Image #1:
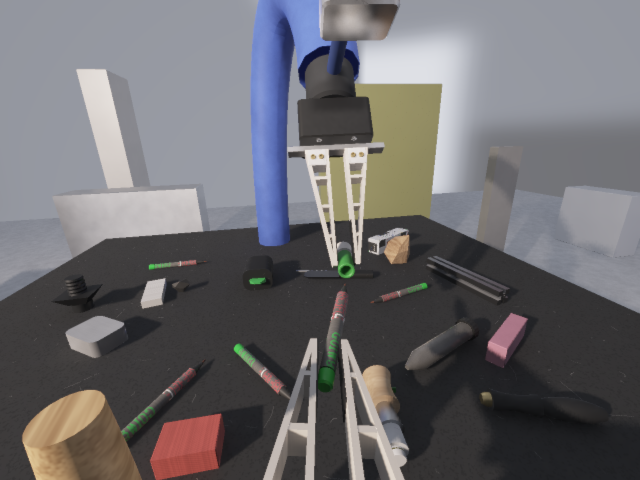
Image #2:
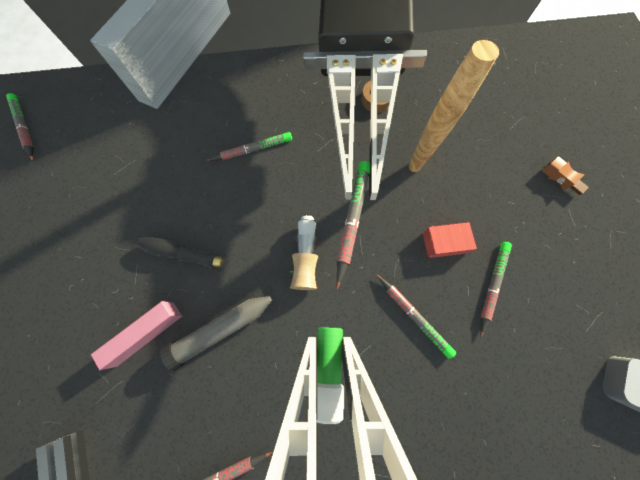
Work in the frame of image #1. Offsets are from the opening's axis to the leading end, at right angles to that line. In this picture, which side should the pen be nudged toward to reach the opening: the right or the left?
It should be nudged toward the right.
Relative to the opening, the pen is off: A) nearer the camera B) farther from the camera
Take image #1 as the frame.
A
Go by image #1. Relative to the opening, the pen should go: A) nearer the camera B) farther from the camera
B
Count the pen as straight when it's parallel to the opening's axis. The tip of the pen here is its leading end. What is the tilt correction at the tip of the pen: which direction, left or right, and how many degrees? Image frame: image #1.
Left, 11°
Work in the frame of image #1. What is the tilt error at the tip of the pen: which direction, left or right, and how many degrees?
Right, 11°
